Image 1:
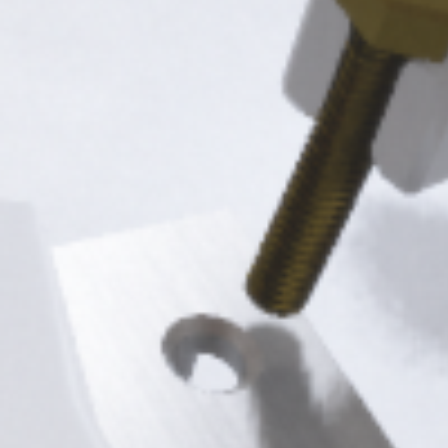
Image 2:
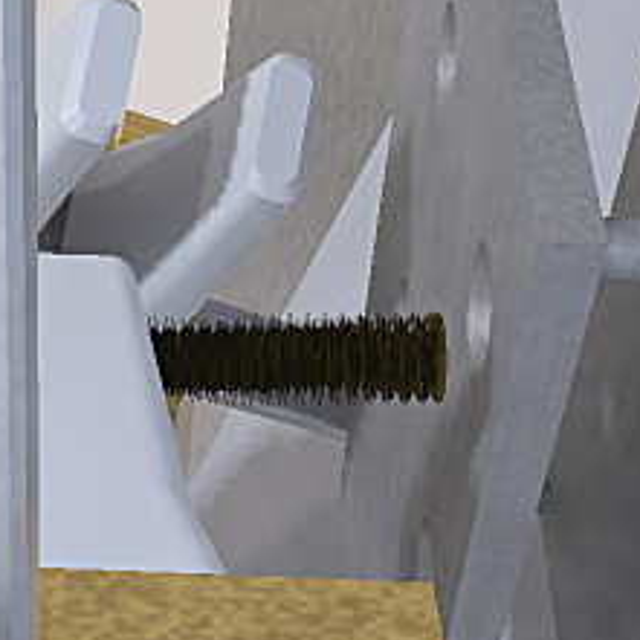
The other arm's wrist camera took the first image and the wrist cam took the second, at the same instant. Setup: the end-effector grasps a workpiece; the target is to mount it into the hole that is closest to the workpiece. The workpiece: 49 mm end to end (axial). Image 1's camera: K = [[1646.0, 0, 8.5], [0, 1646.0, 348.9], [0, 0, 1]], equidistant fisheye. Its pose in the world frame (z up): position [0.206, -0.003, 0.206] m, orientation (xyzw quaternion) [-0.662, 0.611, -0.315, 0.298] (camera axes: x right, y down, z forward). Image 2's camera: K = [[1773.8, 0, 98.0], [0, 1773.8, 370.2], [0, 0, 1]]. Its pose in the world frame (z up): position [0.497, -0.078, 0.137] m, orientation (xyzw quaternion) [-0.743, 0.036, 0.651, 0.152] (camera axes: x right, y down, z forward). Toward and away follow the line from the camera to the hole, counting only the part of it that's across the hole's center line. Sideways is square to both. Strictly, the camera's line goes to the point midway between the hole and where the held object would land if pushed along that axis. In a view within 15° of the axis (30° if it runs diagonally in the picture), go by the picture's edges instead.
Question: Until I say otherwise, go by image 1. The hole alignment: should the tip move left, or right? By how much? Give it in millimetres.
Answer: left, 4 mm
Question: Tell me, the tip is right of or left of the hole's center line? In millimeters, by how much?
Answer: right, 4 mm
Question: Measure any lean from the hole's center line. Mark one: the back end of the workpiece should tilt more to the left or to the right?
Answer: left
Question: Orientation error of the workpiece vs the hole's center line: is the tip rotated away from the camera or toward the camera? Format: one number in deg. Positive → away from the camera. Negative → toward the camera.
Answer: +1.4
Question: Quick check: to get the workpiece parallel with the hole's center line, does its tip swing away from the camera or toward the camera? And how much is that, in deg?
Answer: toward, 1.4°
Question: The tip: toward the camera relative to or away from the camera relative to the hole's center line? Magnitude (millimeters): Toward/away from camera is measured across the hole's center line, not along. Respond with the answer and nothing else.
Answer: away, 8 mm
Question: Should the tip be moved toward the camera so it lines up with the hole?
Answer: yes
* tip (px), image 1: (275, 293)
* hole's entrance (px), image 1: (212, 353)
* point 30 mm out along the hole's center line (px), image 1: (278, 165)
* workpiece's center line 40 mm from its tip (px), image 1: (390, 40)
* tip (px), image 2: (441, 357)
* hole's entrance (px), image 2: (479, 308)
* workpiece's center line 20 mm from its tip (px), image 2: (200, 360)
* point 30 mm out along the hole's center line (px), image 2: (138, 296)
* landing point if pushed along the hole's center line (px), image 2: (494, 359)
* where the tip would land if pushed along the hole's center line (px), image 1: (265, 317)
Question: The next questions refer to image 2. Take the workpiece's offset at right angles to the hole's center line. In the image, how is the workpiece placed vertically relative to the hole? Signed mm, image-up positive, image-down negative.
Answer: -4 mm
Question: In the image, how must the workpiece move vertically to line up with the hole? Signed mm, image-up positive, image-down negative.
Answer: +4 mm
